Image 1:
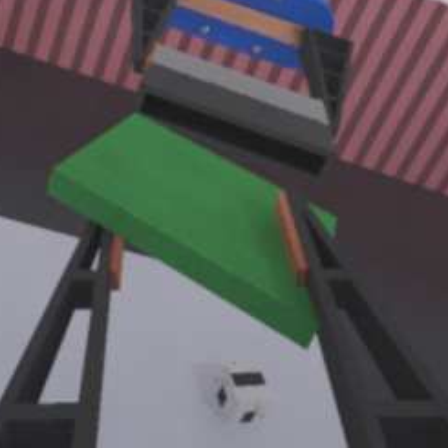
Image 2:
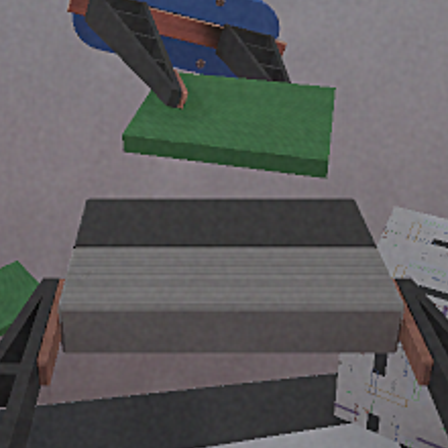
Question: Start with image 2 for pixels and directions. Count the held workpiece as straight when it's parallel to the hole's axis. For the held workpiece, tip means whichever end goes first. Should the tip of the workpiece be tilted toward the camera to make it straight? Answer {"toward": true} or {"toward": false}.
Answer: {"toward": true}

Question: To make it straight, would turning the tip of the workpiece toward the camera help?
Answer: Yes

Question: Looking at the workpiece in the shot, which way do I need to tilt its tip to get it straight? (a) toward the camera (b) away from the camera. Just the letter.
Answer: a

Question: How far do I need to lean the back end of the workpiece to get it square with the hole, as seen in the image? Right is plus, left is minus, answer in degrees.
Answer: -15°

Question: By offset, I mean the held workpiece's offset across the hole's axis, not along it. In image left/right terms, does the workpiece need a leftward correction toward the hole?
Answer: Yes

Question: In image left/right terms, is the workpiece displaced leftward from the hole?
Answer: No

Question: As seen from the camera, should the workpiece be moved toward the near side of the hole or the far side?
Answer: far
